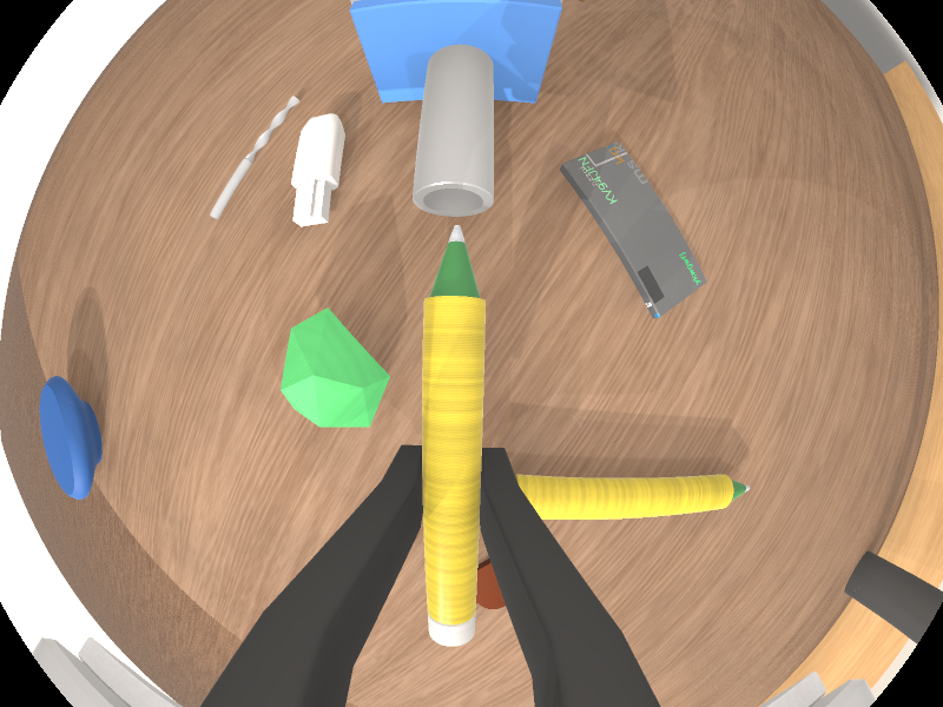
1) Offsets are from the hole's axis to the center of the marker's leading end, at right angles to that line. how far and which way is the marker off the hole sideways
1.4 mm right
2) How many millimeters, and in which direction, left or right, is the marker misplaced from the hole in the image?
1.4 mm, right
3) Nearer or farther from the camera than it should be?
nearer
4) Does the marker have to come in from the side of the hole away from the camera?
No
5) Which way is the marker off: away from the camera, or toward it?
toward
